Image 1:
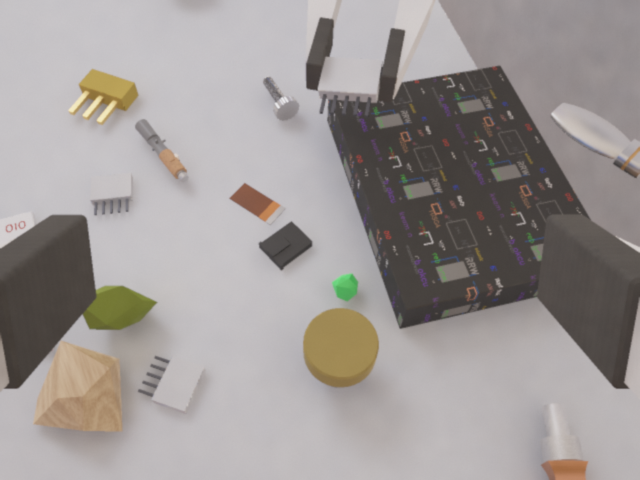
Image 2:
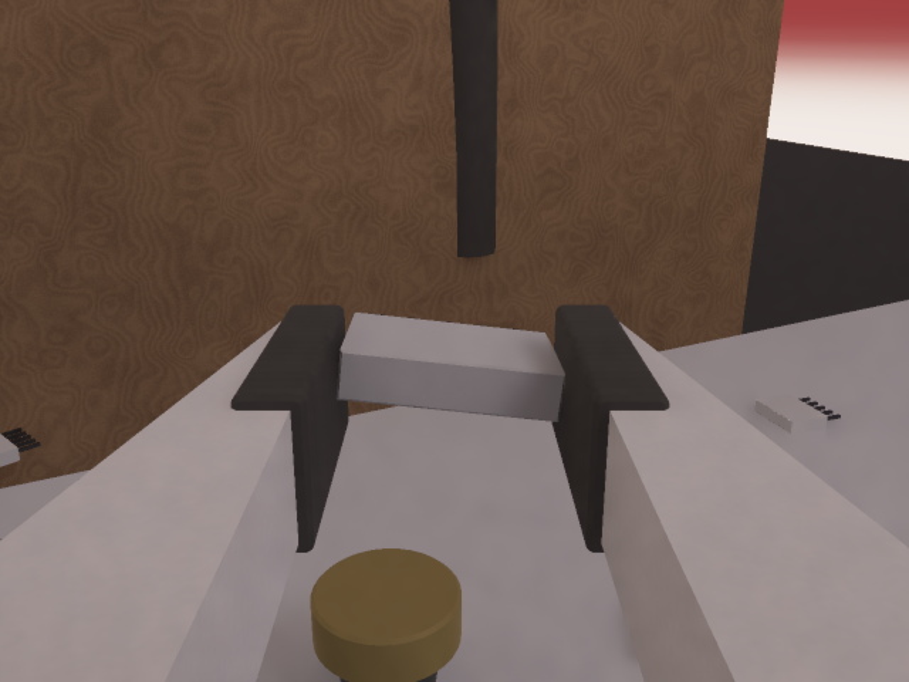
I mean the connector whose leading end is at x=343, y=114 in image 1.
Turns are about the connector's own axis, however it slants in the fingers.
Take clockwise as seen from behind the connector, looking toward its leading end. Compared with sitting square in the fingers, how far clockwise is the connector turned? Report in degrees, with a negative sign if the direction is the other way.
+6.6
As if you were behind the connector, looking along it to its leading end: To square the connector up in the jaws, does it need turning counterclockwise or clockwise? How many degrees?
Counterclockwise, 6.6°
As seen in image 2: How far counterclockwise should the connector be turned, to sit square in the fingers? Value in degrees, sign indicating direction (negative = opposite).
+6.6
